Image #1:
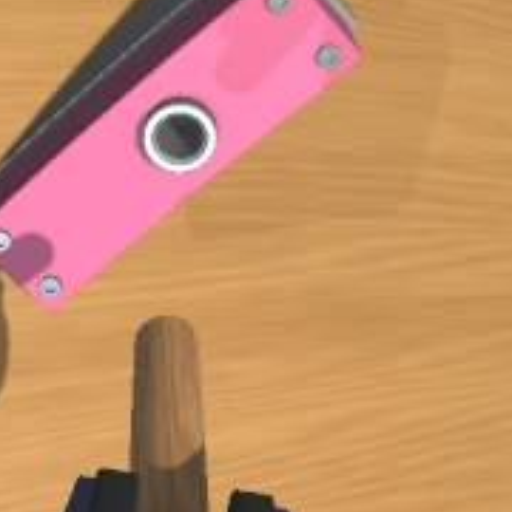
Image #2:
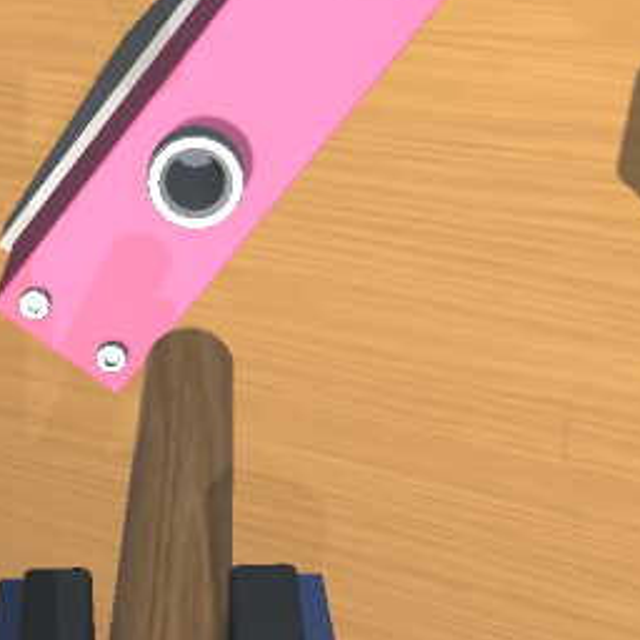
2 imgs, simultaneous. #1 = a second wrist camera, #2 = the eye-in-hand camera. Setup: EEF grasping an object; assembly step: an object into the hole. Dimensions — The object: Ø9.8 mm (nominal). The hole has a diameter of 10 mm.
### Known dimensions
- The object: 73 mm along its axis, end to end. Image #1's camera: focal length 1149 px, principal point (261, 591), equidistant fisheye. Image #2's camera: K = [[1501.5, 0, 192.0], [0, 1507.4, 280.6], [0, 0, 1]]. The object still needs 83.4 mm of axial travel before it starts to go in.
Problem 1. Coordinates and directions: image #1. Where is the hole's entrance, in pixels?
(179, 139)
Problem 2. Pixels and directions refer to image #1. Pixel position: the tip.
(166, 344)
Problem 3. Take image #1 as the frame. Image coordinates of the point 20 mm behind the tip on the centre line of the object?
(167, 410)
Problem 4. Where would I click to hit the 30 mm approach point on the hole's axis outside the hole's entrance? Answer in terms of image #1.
(176, 188)
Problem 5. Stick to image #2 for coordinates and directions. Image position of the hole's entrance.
(195, 183)
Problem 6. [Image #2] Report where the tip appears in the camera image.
(189, 368)
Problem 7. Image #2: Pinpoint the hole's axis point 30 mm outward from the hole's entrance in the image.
(194, 245)
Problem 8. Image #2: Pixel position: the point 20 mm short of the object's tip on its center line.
(183, 459)
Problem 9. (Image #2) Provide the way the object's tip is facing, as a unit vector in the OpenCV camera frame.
[0.03, -0.39, 0.92]
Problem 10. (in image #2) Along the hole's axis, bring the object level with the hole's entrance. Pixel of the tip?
(193, 155)
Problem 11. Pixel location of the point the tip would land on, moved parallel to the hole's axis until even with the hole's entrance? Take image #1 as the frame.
(177, 159)
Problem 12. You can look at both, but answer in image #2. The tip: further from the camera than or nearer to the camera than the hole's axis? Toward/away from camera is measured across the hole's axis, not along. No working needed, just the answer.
nearer
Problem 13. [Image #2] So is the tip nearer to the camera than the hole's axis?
yes
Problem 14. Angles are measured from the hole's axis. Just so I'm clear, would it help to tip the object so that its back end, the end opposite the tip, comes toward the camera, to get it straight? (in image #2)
Yes
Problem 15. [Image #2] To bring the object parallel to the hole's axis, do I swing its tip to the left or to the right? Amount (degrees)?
1 degree left
